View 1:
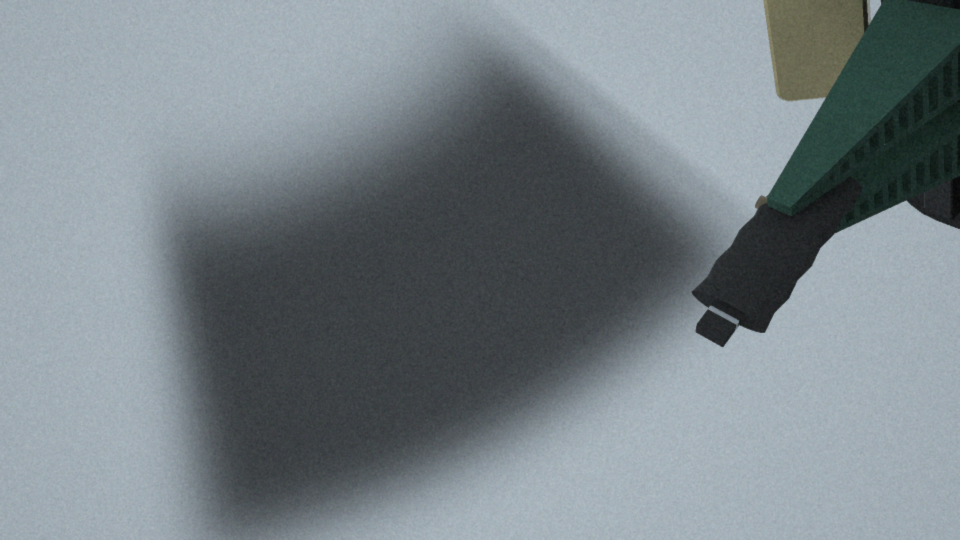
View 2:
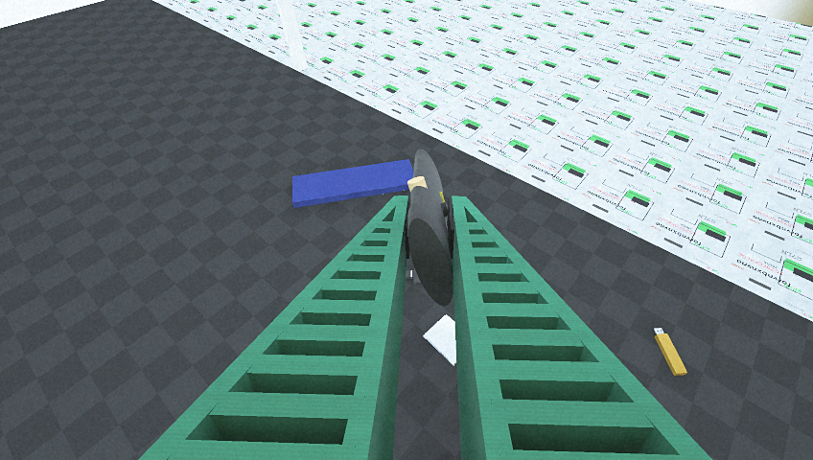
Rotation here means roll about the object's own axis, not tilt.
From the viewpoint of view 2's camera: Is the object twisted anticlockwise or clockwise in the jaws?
Anticlockwise
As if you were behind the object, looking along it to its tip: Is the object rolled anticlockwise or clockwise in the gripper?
Anticlockwise
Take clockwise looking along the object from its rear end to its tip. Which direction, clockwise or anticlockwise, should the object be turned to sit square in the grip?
Clockwise
